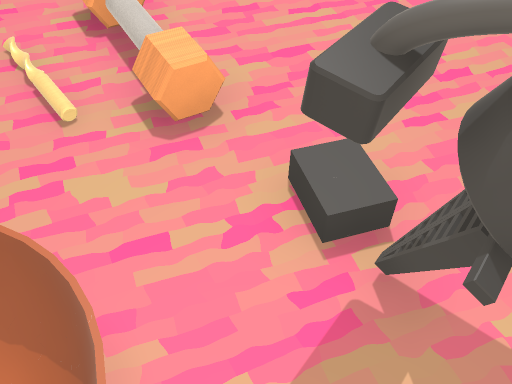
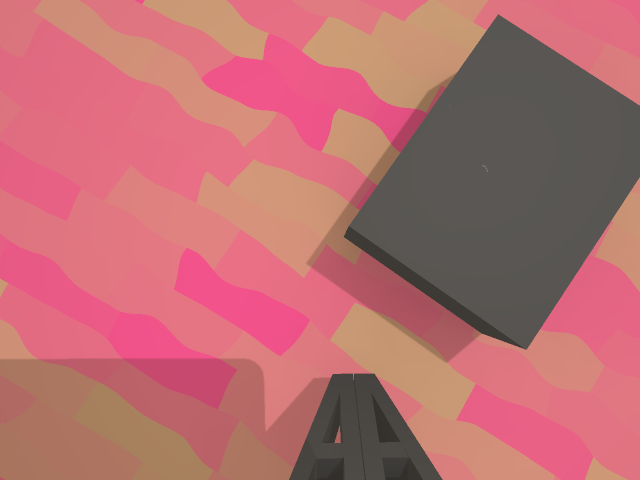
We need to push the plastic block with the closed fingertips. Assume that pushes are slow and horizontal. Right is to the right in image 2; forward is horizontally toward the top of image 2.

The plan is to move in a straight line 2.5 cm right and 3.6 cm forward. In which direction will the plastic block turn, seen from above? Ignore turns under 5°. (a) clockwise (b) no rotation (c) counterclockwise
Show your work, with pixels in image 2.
The push goes from [353, 388] to [456, 235].
In image 2, it goes mostly up.
The center of mass is at [489, 188]. Projected to the push's height, it's at [484, 190].
The push's line passes through the center of mass.
Pushing up, through the center of mass, slides it with almost no turn.
Answer: b
